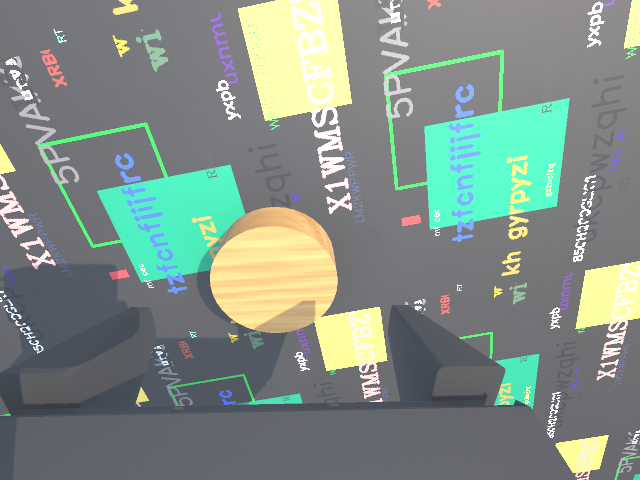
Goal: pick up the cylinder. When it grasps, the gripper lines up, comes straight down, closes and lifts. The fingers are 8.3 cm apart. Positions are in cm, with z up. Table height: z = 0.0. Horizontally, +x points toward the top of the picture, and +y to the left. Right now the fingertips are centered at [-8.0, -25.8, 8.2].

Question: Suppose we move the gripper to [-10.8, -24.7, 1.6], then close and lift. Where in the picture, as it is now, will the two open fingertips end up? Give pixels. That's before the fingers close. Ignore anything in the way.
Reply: [187, 284] and [341, 283]

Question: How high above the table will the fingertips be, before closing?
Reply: 1.6 cm

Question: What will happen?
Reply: It's held firmly, and lifts cleanly.

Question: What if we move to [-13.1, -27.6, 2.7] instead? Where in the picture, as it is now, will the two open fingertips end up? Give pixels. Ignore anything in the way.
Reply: [242, 328] and [394, 327]

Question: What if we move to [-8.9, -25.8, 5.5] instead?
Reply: [180, 297] and [374, 296]

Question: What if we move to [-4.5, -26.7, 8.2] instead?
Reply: [162, 231] and [428, 232]

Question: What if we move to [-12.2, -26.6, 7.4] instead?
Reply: [200, 388] and [396, 385]
